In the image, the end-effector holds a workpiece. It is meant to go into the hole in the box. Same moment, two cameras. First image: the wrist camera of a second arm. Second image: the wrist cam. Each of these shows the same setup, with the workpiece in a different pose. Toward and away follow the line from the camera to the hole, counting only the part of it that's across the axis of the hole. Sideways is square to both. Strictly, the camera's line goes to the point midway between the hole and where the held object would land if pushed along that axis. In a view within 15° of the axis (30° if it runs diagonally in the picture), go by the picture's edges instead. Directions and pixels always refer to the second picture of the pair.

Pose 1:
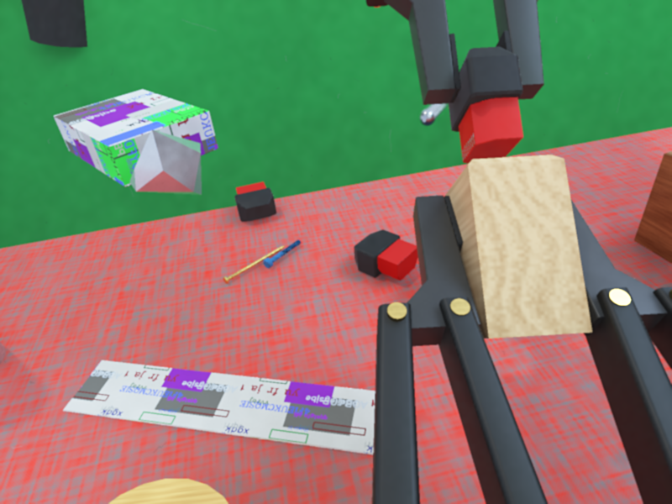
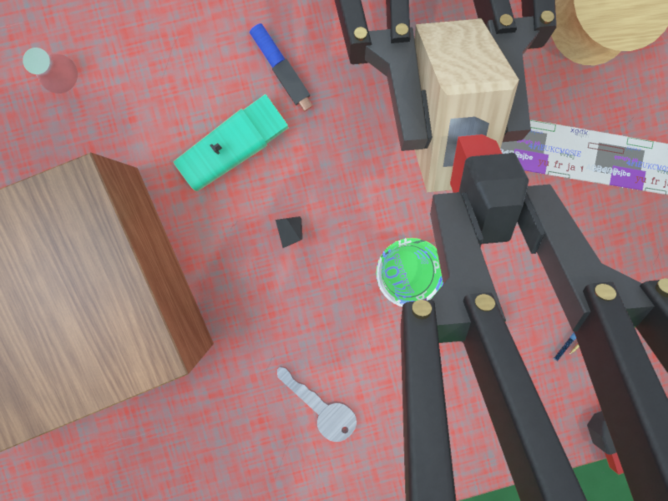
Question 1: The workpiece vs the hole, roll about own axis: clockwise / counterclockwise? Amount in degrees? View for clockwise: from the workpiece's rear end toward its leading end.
0°
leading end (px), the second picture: x=472, y=159
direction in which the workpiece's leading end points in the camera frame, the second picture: [-0.06, -0.76, 0.64]
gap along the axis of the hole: 9.1 mm

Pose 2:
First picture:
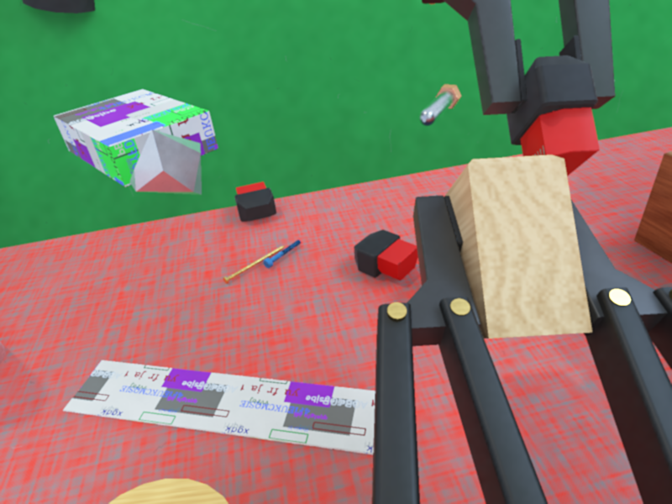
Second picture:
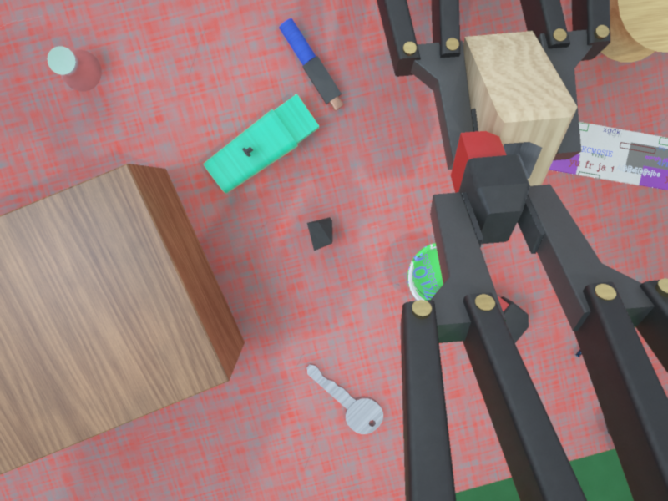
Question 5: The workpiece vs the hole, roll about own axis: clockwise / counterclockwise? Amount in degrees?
0°
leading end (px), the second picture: x=474, y=153
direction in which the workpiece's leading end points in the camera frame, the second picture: [-0.07, -0.84, 0.54]
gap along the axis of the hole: 0.6 mm
